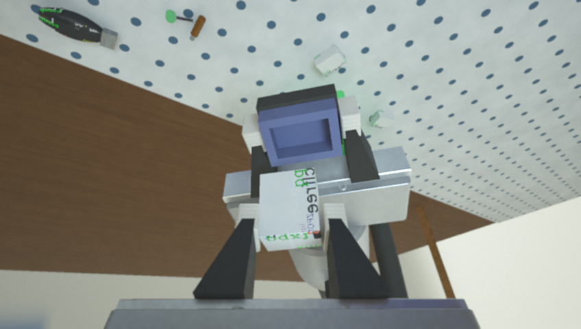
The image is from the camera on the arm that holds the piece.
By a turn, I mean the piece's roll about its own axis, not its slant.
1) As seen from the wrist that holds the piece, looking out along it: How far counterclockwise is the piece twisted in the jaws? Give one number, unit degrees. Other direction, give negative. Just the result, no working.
10
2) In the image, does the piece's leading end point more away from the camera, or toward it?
Away
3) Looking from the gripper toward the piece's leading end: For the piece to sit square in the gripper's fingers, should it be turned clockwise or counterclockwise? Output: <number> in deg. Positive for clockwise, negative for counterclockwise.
10
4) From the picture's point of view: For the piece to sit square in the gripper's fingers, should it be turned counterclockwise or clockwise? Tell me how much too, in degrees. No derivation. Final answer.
Clockwise, 10°
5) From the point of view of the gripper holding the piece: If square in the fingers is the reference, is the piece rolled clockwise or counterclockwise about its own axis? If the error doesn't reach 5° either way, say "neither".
Counterclockwise
